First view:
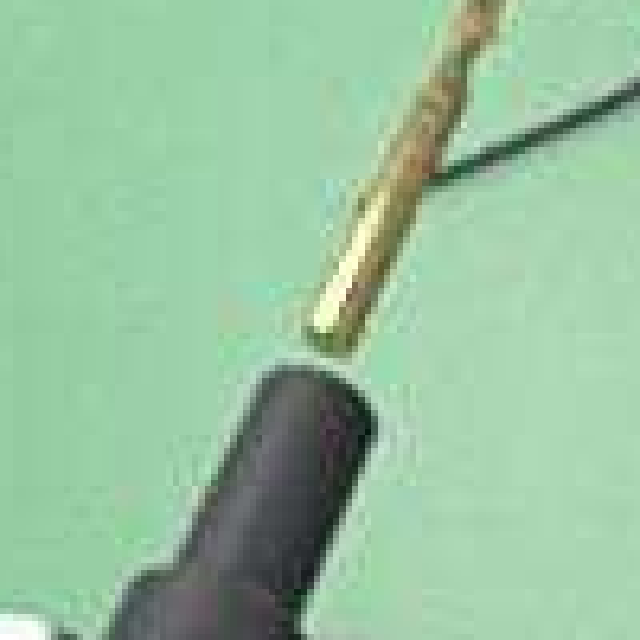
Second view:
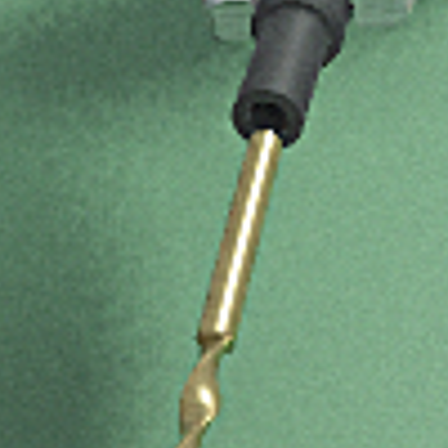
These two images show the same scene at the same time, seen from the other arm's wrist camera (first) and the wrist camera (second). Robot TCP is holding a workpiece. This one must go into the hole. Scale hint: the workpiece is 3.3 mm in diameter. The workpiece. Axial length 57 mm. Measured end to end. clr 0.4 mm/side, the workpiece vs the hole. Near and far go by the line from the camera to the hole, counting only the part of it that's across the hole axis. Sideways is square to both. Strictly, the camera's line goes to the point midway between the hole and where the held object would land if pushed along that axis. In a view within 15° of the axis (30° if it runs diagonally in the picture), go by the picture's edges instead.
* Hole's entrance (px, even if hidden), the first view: [317, 411]
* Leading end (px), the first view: [326, 342]
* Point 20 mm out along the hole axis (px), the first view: [420, 187]
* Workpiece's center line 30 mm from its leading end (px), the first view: [463, 57]
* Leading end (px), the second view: [266, 143]
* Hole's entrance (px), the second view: [267, 120]
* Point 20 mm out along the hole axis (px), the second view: [223, 255]
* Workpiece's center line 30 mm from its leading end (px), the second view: [205, 383]
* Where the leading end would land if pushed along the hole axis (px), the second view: [275, 113]
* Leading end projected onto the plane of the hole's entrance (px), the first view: [300, 399]

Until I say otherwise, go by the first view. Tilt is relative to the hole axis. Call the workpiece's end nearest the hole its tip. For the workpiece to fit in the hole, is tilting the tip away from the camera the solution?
Yes

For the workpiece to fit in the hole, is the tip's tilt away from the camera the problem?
No

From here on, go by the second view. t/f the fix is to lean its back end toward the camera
true

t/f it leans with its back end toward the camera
false

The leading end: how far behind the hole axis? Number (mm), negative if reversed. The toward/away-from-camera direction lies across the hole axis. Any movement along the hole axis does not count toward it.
-1.1

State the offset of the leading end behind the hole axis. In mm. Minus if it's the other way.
-1.1
